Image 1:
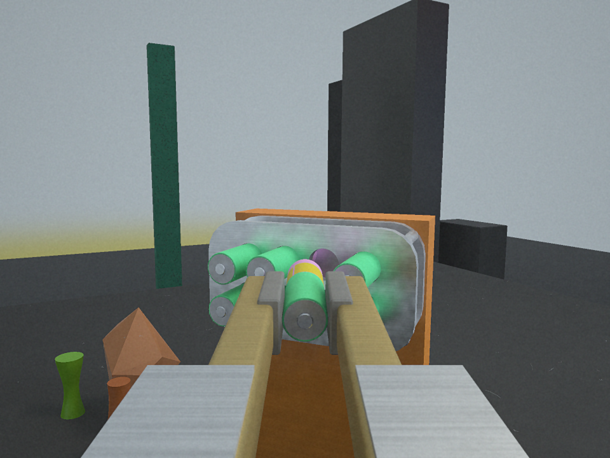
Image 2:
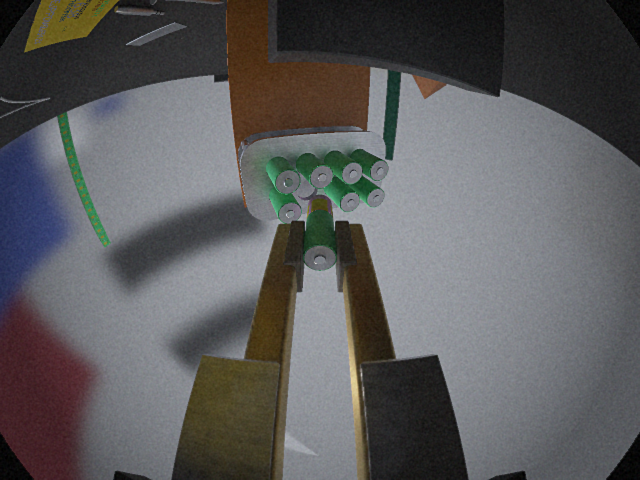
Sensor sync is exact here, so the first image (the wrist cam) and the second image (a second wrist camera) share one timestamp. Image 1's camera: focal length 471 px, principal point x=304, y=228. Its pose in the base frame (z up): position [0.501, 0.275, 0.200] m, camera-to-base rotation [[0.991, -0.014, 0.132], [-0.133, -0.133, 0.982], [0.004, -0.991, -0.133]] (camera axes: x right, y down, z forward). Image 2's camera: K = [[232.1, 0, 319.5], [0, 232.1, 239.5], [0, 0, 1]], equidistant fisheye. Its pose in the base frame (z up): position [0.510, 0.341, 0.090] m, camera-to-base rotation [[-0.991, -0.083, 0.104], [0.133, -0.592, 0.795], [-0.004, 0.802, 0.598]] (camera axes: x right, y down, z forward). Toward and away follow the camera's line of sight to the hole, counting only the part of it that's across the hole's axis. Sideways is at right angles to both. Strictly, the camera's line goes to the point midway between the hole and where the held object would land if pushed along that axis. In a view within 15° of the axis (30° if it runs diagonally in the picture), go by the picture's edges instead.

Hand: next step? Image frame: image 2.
Swing the held battery's back end 16° to the right and 14° further from the camera, pivoting on its tip. Then slide it straight in.
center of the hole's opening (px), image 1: x=323, y=264
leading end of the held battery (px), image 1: x=304, y=275
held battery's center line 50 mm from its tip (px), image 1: x=304, y=320
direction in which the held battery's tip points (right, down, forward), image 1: [0.00, -0.17, 0.99]
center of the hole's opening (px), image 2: x=307, y=190
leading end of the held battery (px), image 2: x=320, y=205
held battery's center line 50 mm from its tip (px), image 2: x=320, y=258
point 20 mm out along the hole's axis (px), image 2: x=318, y=203
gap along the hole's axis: 23.2 mm
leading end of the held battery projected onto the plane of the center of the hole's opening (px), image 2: x=307, y=190
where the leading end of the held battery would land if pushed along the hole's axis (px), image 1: x=323, y=265

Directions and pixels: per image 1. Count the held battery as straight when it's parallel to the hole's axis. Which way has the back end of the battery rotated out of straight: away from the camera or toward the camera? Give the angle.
Toward the camera, 17°

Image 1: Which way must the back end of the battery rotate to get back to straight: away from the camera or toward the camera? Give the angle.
Away from the camera, 17°
